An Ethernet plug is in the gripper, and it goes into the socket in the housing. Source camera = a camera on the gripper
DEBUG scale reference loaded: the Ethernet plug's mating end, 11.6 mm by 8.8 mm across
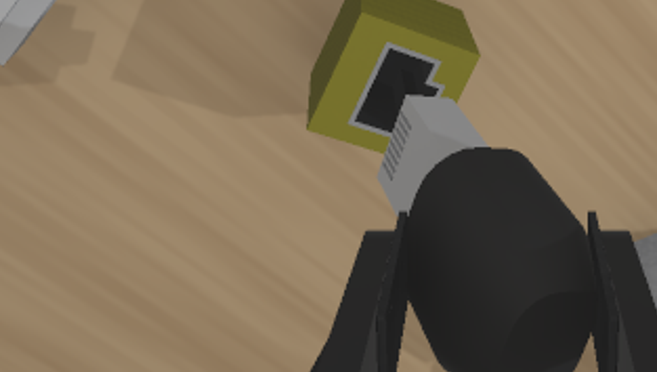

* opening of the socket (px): (394, 92)
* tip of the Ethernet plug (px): (414, 136)
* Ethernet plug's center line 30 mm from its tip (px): (530, 321)
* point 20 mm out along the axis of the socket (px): (407, 175)
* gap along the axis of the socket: 13 mm
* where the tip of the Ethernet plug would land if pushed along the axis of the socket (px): (404, 85)
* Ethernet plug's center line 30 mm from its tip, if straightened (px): (446, 320)
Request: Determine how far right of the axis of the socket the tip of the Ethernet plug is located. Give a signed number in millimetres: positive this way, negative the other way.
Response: 2
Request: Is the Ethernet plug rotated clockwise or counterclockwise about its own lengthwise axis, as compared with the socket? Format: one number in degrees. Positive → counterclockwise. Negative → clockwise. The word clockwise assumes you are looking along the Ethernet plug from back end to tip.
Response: 6
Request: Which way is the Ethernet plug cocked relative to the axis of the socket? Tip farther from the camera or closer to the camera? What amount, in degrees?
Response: closer, 7°
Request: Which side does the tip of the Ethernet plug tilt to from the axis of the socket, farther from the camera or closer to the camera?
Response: closer
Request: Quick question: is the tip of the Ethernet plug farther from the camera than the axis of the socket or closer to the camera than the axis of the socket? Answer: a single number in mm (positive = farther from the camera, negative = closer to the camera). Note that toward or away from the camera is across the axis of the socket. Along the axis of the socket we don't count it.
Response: -1
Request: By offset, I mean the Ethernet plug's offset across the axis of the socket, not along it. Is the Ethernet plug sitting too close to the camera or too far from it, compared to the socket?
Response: Too close
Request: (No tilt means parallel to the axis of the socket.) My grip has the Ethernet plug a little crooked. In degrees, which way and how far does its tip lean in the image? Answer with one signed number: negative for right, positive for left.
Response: 15°
